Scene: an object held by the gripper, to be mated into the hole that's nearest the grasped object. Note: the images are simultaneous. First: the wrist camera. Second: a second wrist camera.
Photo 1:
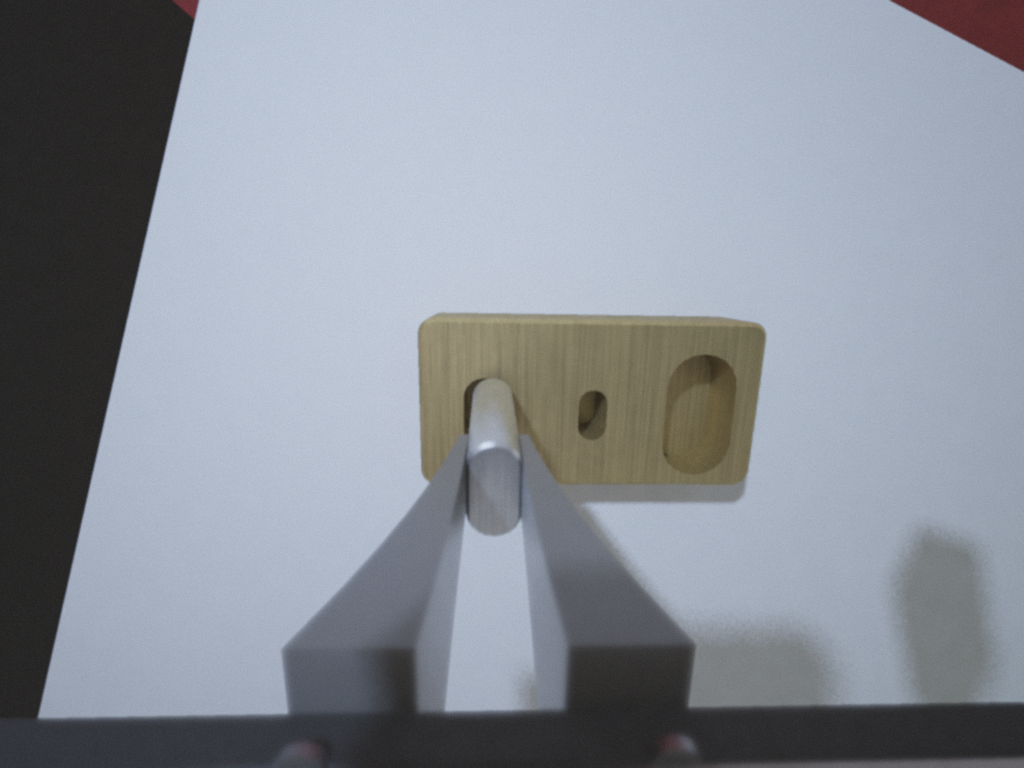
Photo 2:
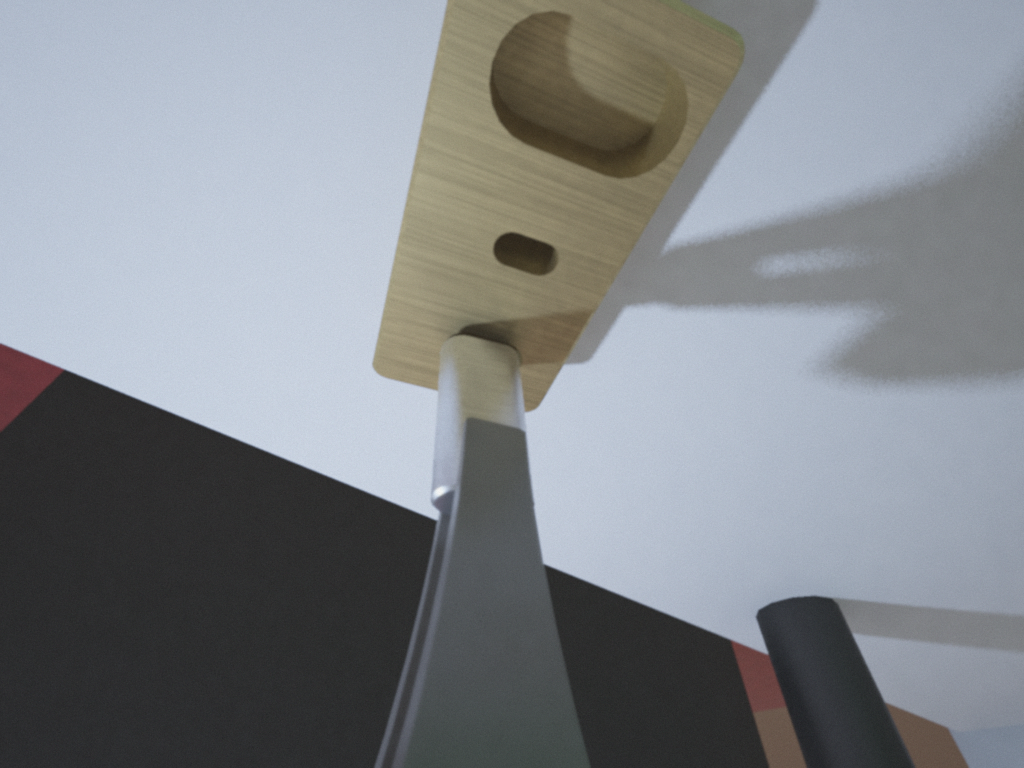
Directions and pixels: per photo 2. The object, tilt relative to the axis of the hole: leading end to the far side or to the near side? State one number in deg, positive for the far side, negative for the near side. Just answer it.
0
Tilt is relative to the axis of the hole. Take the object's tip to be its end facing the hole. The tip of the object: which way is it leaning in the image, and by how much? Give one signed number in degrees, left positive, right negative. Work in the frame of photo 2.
4°
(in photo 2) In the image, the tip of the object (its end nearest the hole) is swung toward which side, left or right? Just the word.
left
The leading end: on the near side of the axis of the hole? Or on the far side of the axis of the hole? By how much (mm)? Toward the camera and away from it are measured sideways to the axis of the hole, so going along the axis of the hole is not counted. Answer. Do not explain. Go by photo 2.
3.6 mm to the near side
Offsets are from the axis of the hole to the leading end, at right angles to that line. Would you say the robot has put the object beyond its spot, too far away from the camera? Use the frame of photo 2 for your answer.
No
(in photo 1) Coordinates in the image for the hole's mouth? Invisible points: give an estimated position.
(484, 414)
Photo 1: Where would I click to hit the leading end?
(492, 412)
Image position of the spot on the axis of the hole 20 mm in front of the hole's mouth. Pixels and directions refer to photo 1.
(482, 431)
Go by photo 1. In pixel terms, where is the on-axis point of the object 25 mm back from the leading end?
(493, 438)
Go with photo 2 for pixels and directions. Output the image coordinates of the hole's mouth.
(483, 355)
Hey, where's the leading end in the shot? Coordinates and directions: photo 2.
(480, 354)
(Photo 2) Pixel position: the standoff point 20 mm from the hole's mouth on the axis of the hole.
(480, 394)
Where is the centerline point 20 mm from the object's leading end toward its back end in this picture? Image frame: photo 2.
(481, 395)
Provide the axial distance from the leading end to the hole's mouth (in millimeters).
3.8
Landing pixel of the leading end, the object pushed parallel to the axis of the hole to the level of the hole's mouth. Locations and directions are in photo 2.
(480, 347)
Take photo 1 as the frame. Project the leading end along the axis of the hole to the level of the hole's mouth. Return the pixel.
(492, 410)
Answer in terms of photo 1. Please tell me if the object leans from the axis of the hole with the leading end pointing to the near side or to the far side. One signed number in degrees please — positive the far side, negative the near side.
-4
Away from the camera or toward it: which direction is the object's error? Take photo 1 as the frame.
Toward the camera.
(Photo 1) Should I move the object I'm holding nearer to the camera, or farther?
I should move it farther.
